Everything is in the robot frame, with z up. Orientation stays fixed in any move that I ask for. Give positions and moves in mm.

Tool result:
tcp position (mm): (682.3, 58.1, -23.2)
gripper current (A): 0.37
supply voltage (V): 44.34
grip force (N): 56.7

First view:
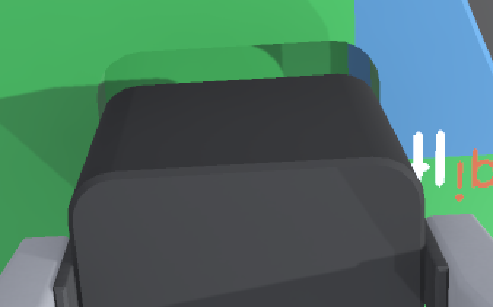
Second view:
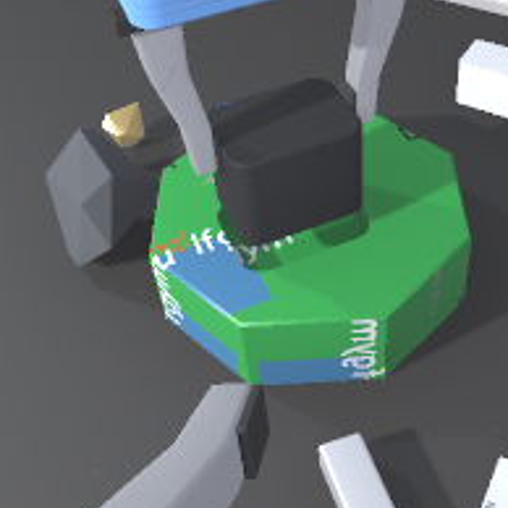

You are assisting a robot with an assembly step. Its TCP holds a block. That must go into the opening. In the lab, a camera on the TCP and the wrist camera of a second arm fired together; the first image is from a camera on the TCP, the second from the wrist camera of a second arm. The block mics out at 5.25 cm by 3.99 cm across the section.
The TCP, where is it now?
(682.3, 58.1, -23.2)
